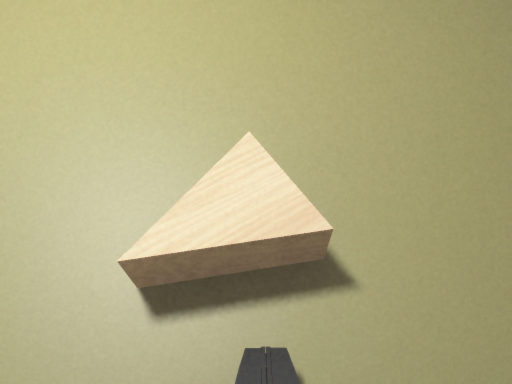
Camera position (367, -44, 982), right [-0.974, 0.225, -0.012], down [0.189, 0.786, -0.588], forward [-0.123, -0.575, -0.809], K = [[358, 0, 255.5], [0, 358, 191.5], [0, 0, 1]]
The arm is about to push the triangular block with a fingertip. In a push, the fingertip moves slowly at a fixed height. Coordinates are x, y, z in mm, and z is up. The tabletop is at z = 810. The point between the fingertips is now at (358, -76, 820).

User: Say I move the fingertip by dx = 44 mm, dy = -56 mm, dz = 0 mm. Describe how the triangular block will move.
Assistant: It slides, and turns clockwise by about 15° (seen from above).
